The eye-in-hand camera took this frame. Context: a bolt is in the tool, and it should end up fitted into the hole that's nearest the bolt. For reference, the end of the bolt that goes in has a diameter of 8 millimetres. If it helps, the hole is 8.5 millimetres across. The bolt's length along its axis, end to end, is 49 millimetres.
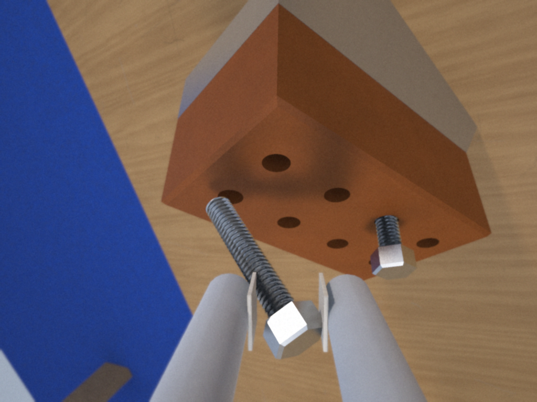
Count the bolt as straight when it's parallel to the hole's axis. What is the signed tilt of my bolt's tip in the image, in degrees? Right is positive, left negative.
-28.2°

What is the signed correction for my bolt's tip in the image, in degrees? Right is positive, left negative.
28.2°

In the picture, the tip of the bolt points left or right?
left

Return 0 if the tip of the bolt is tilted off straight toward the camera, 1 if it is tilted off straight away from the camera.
1

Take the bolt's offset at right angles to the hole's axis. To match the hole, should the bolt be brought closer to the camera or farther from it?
Farther

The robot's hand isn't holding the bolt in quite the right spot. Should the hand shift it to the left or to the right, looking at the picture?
It should shift it to the right.

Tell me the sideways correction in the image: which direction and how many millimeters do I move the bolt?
Right, 3.9 mm
